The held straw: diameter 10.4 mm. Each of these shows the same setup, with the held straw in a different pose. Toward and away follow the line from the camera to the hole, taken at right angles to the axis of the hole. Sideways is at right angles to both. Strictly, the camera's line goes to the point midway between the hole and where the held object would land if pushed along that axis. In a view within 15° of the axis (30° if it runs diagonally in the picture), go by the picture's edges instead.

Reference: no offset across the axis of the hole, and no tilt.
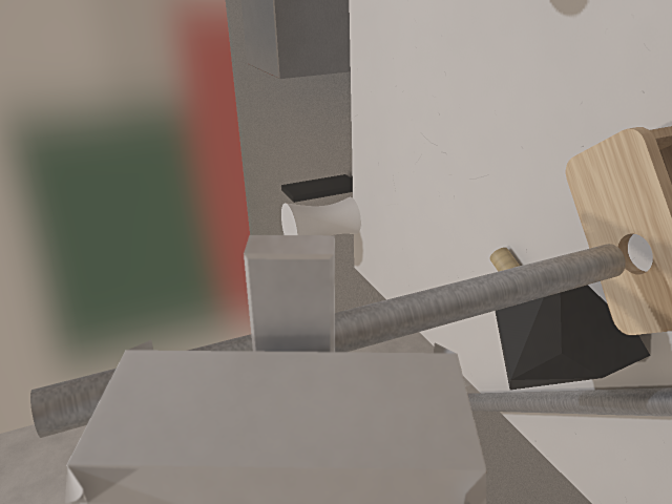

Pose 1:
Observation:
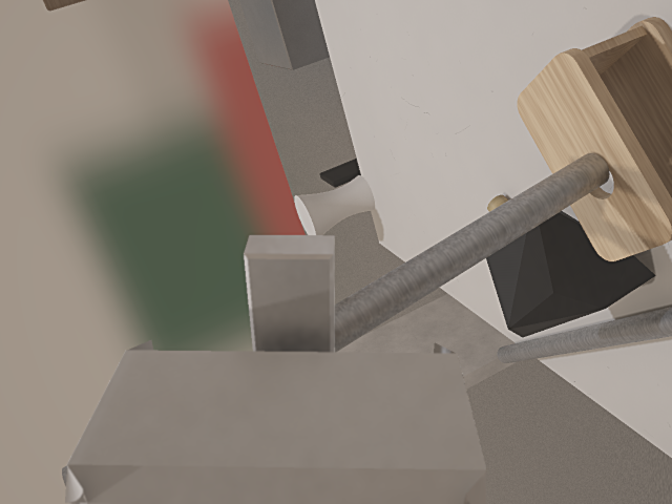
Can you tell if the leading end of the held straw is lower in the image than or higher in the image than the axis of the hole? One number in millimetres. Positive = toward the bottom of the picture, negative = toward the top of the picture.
-3

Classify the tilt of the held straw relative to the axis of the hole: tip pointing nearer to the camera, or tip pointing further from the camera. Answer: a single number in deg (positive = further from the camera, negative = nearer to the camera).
3

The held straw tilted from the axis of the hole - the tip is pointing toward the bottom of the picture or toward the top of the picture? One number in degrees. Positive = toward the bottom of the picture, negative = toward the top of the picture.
-5

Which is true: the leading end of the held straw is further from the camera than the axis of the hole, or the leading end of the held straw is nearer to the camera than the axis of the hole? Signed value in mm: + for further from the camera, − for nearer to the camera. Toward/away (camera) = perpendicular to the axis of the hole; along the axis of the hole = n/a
-2
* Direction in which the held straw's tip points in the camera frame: [0.83, -0.47, 0.29]

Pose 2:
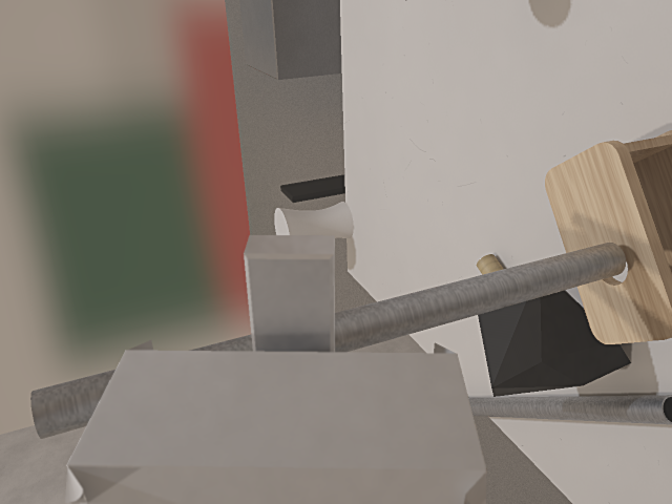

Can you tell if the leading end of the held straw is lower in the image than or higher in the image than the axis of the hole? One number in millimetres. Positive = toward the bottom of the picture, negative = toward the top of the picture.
-2

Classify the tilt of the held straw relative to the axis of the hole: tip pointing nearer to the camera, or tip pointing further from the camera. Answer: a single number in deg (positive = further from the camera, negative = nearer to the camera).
0

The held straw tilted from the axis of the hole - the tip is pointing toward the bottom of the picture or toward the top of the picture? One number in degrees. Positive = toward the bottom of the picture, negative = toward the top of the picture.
0

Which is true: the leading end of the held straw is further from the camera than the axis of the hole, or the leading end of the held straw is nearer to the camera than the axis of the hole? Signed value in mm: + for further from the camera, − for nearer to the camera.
-6
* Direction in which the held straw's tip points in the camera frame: [0.92, -0.20, 0.34]

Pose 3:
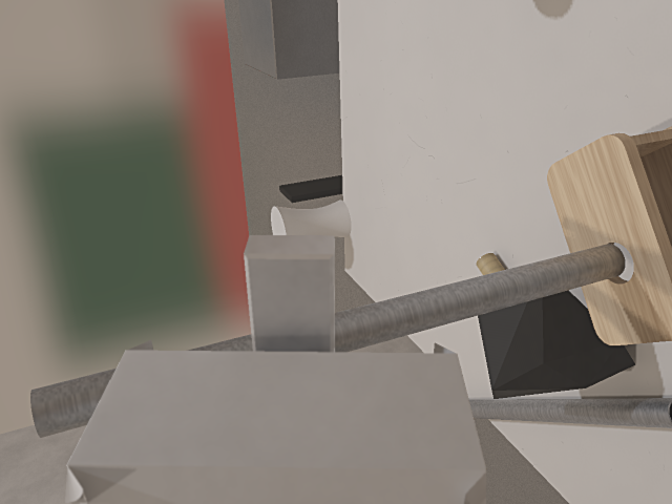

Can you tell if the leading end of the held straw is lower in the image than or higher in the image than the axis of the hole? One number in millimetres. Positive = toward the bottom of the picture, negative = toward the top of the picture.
-1

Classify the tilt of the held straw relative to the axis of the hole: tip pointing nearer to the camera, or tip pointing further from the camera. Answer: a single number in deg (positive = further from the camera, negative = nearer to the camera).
0

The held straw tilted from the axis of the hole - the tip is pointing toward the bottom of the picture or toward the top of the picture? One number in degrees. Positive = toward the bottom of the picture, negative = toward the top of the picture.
0

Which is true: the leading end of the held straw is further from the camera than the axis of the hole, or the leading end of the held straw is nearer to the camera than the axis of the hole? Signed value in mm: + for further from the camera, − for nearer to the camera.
1
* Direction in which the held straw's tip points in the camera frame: [0.92, -0.20, 0.34]

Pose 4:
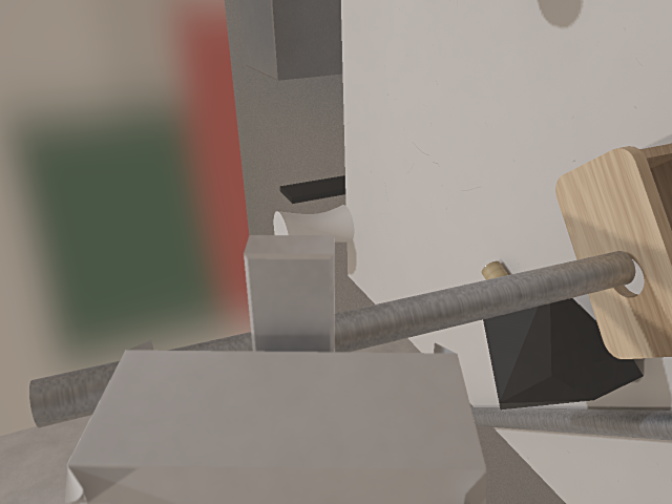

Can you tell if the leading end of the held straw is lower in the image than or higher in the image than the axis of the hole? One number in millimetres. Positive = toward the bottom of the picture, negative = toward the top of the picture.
-3

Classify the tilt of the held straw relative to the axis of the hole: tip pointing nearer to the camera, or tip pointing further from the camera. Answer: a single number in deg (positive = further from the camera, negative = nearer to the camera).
-2

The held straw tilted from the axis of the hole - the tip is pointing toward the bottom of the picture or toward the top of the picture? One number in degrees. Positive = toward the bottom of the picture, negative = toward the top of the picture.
2

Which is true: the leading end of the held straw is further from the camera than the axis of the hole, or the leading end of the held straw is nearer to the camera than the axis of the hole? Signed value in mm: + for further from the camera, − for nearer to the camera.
-1
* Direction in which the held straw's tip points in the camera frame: [0.94, -0.17, 0.30]

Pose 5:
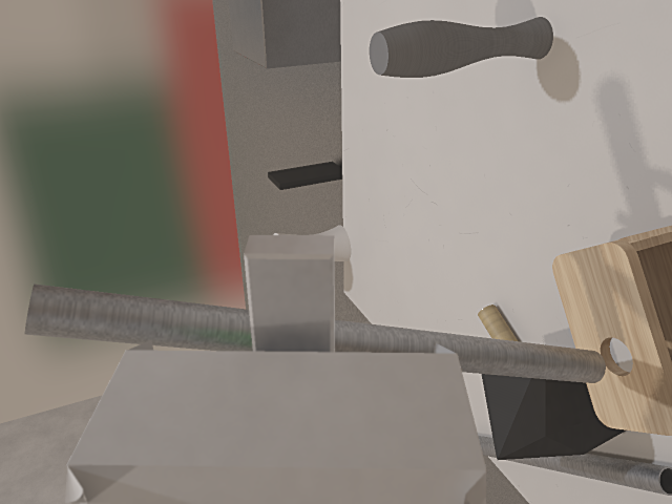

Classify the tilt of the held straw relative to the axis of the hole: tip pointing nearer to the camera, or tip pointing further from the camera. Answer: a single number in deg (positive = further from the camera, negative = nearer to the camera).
12

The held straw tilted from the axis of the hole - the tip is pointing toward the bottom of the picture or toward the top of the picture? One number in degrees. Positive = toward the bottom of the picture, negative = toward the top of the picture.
17

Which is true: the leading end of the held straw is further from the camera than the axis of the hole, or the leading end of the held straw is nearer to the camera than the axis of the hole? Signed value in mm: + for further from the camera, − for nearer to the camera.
-2
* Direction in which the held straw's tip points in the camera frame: [0.90, 0.16, 0.41]
